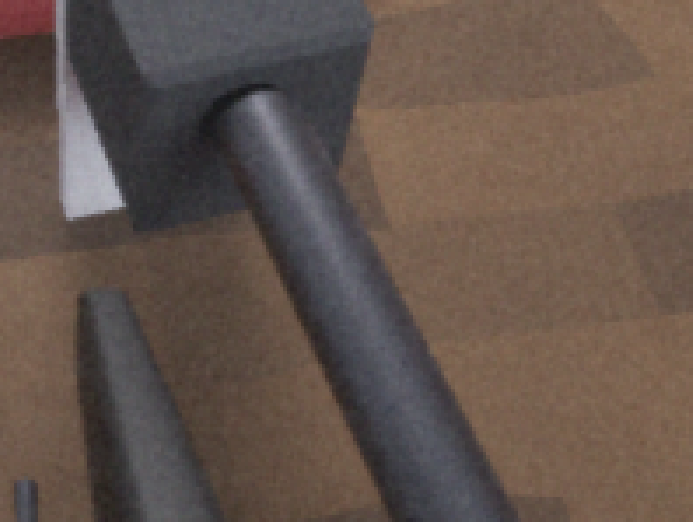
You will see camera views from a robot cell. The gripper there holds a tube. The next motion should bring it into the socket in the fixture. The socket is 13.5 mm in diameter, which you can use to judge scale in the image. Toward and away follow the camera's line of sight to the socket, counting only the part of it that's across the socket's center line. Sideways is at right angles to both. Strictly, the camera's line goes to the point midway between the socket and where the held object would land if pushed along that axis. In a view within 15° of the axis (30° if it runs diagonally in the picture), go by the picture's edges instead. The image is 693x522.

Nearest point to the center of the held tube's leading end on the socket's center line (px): (253, 135)
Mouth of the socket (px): (243, 113)
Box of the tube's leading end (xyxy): [214, 90, 301, 150]
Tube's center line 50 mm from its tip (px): (413, 435)
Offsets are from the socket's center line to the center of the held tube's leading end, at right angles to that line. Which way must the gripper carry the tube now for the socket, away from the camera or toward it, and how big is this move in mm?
Away from the camera, 3.0 mm.
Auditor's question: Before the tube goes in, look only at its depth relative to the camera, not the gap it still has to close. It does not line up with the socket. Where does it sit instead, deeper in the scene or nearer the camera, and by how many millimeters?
Nearer the camera, 3.0 mm
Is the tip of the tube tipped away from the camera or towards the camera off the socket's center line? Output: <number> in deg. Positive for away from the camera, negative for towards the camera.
1
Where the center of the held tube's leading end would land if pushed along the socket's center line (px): (247, 99)
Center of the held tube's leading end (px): (258, 121)
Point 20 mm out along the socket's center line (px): (295, 221)
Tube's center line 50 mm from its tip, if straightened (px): (412, 437)
